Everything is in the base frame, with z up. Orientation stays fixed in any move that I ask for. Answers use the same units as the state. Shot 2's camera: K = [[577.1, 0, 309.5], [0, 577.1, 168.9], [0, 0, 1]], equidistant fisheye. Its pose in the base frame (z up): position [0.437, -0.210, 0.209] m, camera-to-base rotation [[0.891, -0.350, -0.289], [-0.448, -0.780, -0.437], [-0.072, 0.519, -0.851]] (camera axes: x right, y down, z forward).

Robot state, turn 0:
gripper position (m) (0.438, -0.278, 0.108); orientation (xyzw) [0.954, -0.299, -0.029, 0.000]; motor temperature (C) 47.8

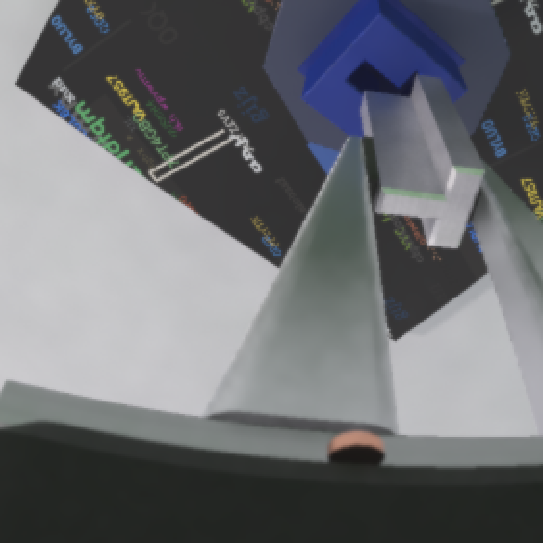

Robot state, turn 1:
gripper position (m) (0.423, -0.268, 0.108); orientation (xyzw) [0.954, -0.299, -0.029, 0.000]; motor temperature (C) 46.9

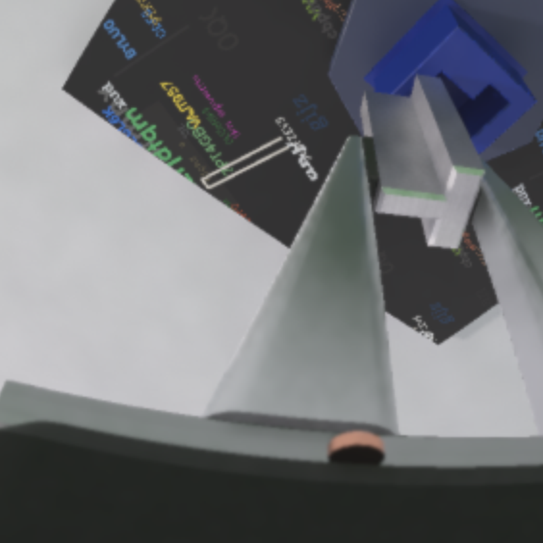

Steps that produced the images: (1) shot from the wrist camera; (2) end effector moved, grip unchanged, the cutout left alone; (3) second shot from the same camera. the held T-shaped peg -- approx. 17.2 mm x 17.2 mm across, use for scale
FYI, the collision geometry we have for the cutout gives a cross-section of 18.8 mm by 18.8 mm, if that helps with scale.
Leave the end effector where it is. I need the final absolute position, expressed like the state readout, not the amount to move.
(0.423, -0.268, 0.108)
